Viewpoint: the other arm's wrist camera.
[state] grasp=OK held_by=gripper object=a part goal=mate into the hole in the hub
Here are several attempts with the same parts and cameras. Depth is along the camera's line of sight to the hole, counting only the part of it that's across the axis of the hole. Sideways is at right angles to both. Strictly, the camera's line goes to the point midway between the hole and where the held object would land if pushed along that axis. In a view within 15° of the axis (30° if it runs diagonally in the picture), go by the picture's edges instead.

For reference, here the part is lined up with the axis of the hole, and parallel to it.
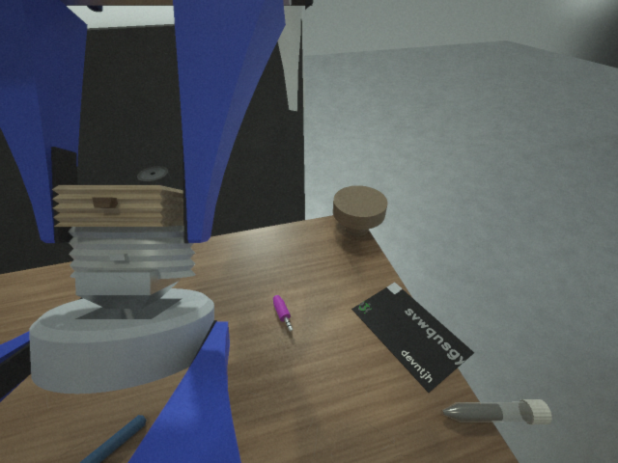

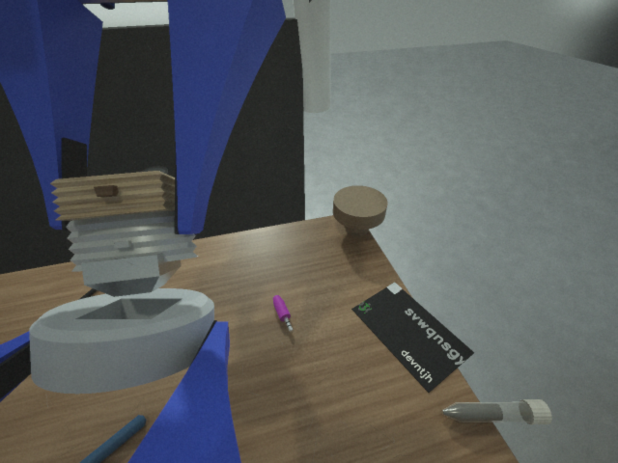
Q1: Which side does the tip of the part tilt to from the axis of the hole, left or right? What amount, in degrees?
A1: right, 5 degrees
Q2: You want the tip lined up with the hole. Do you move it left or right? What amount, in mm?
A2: left, 2 mm
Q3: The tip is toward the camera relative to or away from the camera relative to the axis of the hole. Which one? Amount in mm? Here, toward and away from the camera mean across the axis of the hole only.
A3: away, 3 mm
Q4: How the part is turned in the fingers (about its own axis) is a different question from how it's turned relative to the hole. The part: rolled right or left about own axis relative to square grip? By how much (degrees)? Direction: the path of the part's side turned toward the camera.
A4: right, 11 degrees
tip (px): (140, 290)
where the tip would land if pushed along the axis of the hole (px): (140, 305)

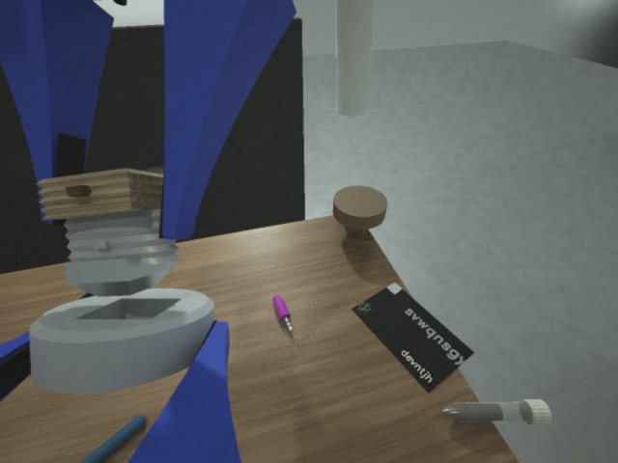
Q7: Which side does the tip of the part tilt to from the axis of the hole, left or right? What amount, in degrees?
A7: right, 5 degrees
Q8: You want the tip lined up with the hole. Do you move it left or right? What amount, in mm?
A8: right, 2 mm
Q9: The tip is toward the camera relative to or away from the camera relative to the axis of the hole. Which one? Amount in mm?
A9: away, 2 mm
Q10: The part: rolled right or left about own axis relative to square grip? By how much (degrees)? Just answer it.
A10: right, 1 degree
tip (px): (127, 291)
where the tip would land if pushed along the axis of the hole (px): (128, 307)

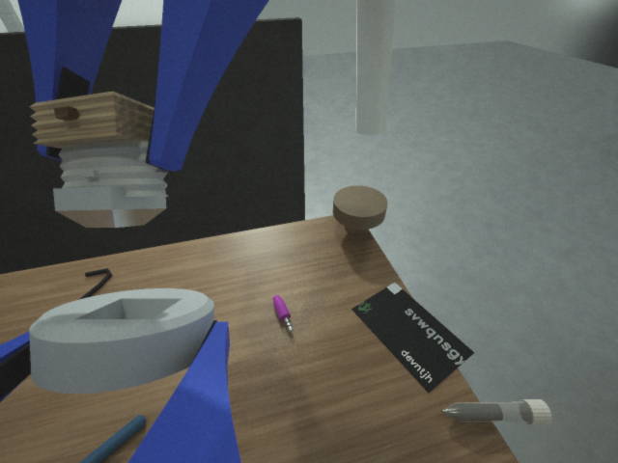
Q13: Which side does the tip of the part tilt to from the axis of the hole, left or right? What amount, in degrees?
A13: right, 2 degrees
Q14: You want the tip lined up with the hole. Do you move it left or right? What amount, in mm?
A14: right, 5 mm
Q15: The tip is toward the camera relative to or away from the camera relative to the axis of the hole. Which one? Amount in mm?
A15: away, 4 mm
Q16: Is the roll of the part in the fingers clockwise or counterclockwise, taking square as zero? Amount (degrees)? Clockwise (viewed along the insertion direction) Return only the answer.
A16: counterclockwise, 1 degree
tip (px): (116, 226)
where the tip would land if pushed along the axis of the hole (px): (118, 306)

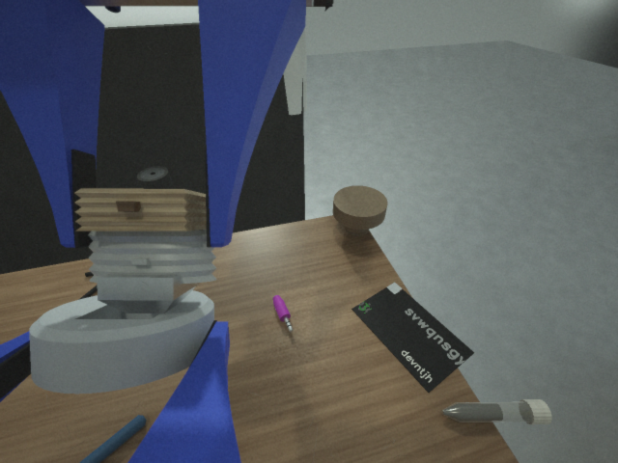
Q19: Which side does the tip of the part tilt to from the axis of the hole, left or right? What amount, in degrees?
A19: 0 degrees
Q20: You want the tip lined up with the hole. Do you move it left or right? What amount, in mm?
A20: left, 6 mm
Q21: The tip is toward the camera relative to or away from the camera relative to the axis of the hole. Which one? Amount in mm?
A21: toward, 5 mm
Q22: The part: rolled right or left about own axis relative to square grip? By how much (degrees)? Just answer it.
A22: 0 degrees
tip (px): (154, 308)
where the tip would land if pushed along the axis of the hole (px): (154, 309)

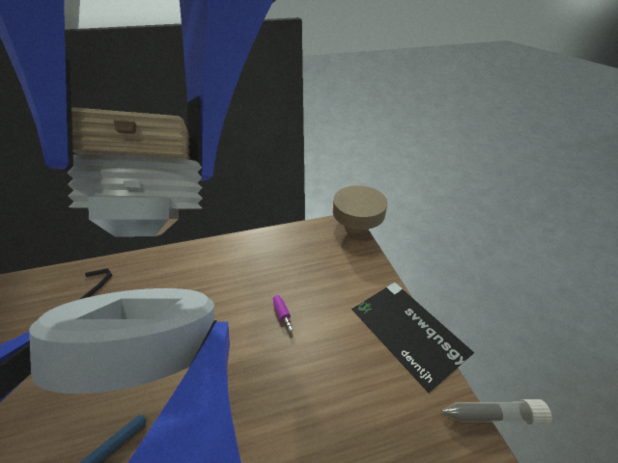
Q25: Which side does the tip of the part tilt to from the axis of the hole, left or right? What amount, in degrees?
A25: 0 degrees
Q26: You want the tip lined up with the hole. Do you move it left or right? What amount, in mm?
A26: left, 2 mm
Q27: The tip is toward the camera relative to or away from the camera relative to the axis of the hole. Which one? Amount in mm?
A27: away, 3 mm
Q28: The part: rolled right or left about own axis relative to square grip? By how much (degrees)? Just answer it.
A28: left, 29 degrees
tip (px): (140, 235)
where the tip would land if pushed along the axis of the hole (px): (141, 304)
